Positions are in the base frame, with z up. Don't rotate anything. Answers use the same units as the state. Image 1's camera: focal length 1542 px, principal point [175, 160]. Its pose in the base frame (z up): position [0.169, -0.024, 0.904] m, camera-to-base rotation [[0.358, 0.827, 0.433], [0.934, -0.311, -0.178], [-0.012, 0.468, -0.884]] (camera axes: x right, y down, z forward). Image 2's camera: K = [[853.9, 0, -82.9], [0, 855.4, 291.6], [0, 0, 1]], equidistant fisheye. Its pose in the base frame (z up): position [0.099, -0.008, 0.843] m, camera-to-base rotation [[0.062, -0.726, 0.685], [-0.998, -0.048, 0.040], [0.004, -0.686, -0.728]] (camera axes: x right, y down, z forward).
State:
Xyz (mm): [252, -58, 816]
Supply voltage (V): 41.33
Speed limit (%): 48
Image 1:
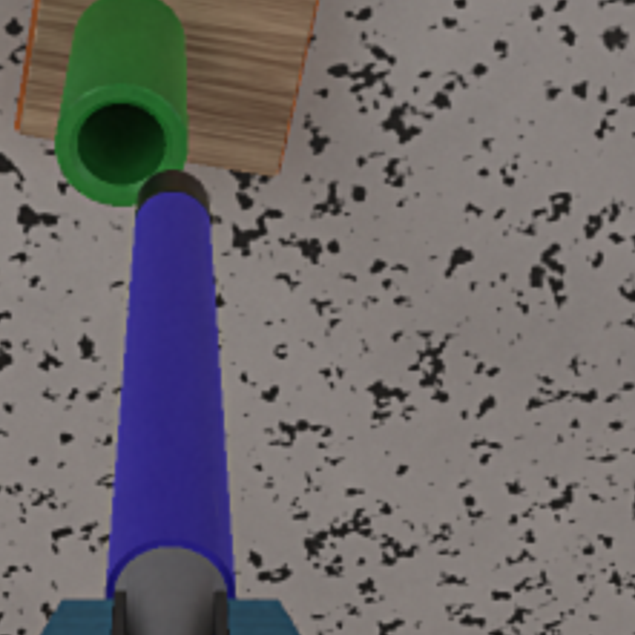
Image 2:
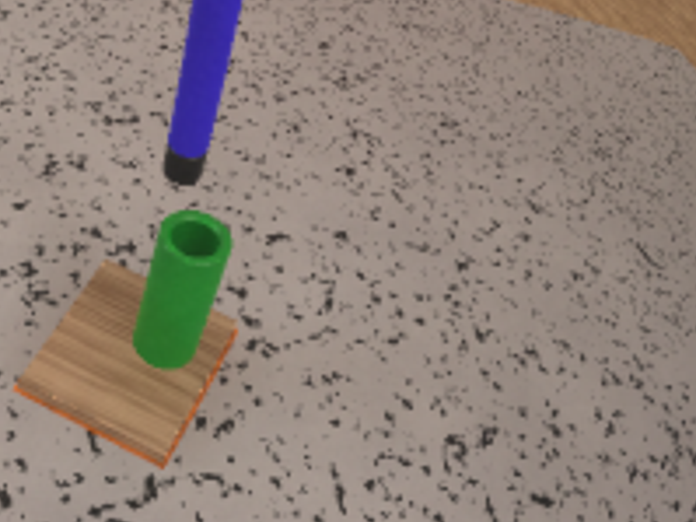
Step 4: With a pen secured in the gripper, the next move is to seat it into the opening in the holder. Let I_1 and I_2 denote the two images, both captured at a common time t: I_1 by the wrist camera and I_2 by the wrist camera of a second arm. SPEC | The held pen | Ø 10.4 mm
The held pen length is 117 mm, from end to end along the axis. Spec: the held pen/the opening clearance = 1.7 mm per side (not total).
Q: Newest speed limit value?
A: 48%
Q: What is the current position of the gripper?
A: [252, -58, 816]
